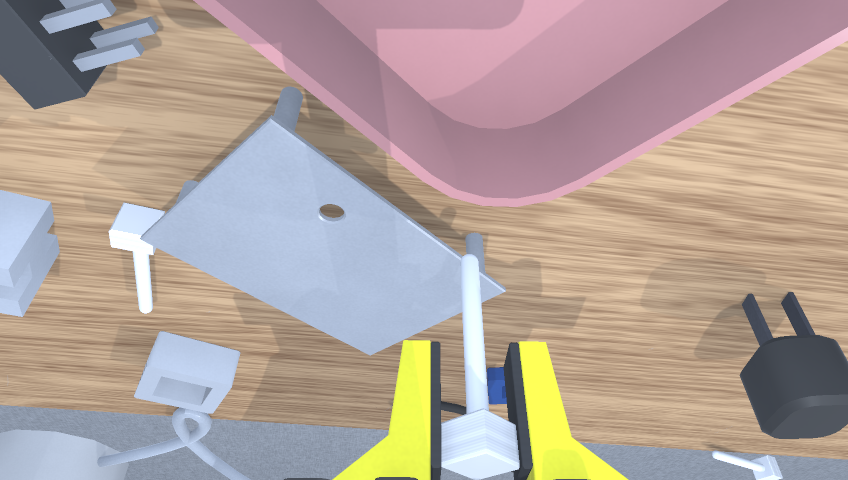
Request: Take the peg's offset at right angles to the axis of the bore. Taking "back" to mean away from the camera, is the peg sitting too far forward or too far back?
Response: too far back
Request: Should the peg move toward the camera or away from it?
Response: toward
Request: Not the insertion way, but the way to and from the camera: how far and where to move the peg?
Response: 3 mm closer to the camera
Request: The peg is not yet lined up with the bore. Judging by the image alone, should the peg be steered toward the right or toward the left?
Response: Toward the left
